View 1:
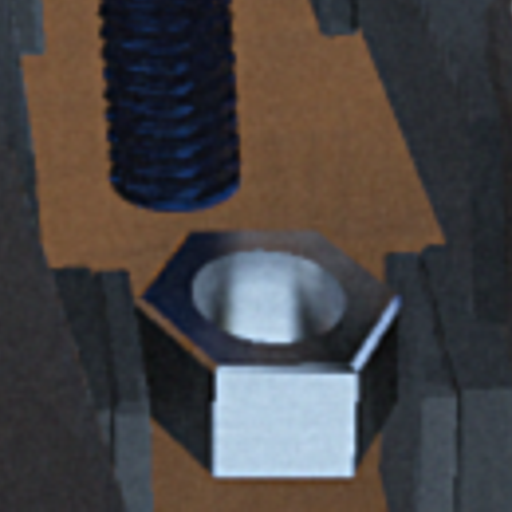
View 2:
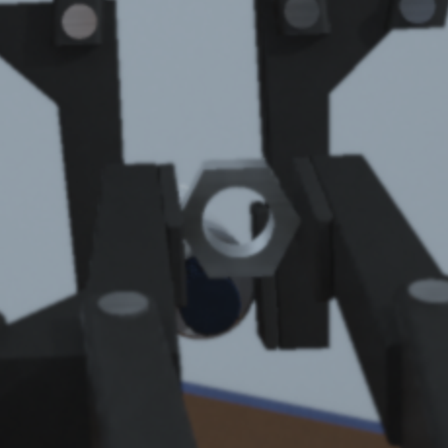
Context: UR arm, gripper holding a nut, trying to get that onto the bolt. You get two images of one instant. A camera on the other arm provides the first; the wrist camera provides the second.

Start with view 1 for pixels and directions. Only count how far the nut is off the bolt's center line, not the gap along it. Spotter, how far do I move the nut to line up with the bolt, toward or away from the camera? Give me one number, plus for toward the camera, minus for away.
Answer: -10.8 mm
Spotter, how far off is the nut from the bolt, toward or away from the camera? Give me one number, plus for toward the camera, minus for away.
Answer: +10.8 mm
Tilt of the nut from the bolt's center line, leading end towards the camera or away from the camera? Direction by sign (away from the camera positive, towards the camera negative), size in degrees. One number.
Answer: -6.3
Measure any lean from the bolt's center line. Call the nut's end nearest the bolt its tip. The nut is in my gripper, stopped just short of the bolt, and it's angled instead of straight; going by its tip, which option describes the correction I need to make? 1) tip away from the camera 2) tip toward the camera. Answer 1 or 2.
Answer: 1
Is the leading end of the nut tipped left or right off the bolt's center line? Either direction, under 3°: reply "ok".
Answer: right
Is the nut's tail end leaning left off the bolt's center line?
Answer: yes
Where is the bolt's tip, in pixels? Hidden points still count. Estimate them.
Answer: (175, 183)
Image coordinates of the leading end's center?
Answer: (268, 295)
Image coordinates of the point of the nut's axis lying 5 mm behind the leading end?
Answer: (266, 372)
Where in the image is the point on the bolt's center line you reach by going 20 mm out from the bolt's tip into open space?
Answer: (194, 492)
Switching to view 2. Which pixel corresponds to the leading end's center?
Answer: (236, 211)
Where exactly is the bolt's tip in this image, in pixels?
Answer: (209, 304)
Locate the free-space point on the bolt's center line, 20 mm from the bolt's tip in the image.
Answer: (222, 330)
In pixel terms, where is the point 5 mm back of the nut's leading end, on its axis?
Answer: (237, 219)
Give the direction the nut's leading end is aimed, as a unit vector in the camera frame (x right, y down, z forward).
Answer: [0.09, -0.01, 1.00]
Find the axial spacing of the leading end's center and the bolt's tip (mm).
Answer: 1.2 mm
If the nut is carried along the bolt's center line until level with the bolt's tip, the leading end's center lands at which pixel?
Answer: (235, 210)
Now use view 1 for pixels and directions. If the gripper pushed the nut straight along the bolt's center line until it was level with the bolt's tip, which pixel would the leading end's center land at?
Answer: (267, 275)
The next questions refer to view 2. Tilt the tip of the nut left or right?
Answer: Left
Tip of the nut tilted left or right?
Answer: Right
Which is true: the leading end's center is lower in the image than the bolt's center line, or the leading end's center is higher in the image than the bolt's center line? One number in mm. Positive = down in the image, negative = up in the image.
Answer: -11.4
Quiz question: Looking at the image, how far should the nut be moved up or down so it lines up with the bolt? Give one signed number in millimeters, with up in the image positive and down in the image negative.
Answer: -11.4 mm
